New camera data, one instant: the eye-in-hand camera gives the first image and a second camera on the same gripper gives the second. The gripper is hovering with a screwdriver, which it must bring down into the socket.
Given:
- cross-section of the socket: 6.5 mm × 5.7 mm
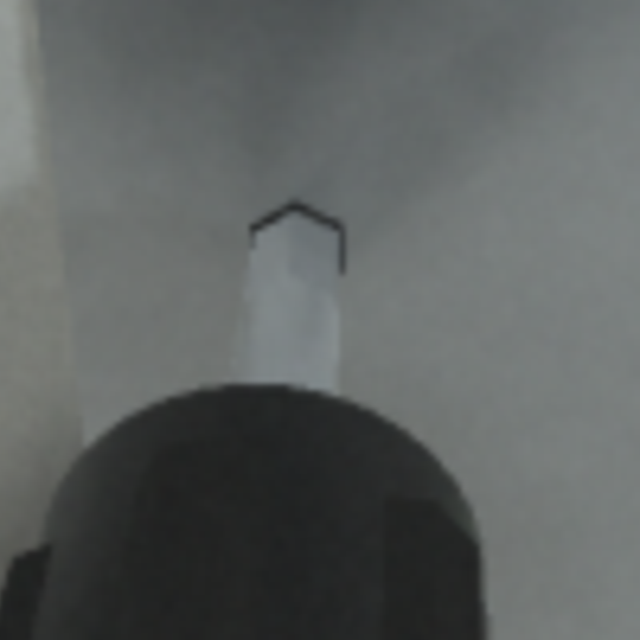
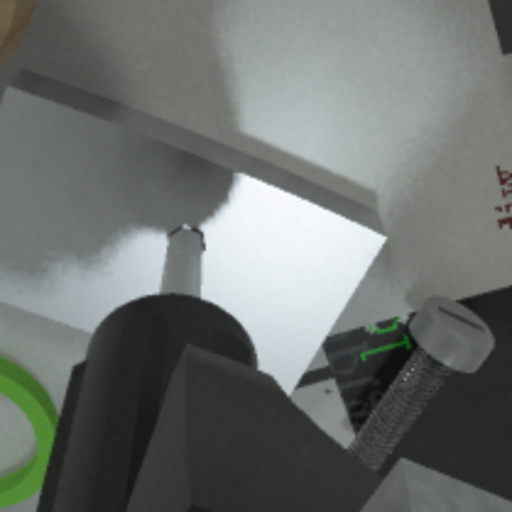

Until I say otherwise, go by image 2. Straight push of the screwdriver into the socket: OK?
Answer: Yes. It's lined up and straight, so slide it straight in.

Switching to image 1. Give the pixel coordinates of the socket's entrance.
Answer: (297, 249)

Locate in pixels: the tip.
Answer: (297, 252)

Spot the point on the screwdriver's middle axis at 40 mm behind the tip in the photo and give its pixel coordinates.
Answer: (258, 603)

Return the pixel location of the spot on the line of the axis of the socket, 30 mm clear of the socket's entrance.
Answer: (268, 496)

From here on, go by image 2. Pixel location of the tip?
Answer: (186, 242)

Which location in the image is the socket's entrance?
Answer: (186, 242)

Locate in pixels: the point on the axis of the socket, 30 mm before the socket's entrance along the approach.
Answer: (175, 335)

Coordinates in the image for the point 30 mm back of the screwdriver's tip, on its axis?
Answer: (175, 336)

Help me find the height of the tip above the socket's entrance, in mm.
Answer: 0 mm

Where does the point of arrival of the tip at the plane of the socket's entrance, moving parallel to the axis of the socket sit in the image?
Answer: (186, 242)

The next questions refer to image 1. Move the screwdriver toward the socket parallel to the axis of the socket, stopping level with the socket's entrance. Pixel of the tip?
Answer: (297, 250)
